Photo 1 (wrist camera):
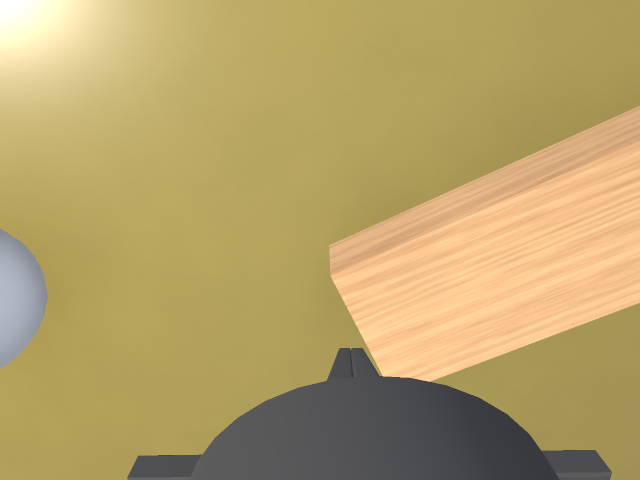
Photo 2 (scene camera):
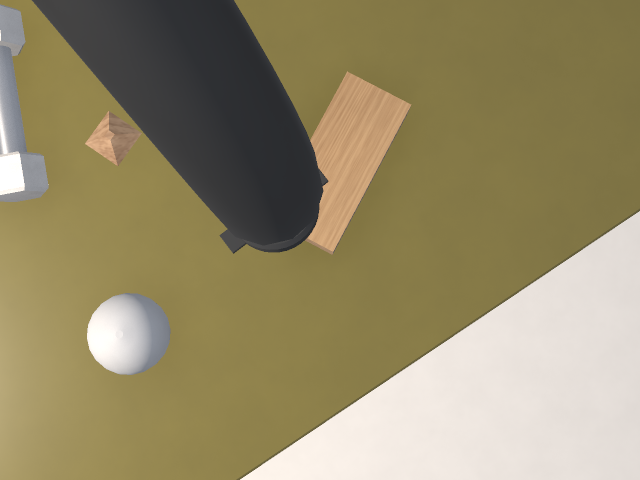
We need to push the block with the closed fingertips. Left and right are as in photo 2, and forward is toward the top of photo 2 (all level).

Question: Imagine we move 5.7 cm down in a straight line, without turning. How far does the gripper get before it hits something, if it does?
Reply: About 3.9 cm
